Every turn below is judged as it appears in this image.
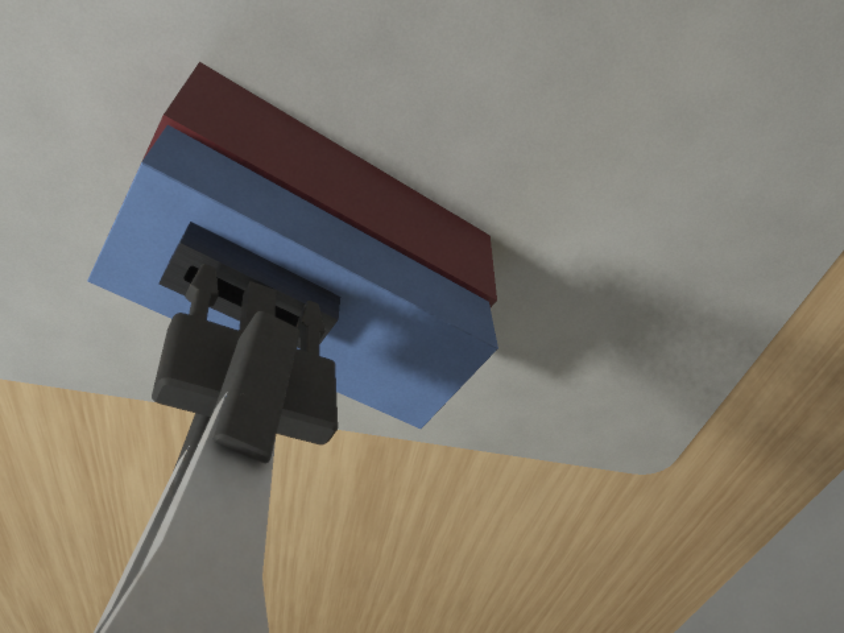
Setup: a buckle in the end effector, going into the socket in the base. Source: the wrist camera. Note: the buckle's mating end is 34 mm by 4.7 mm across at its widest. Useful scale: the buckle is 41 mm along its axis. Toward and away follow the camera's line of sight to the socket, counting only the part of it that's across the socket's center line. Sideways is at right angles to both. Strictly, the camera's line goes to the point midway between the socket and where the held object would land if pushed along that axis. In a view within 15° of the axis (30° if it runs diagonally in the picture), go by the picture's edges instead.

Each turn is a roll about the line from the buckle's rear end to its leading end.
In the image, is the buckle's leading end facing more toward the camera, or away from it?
away
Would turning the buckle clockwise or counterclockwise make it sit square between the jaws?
clockwise
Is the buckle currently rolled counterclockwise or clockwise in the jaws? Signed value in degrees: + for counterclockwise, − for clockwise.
4
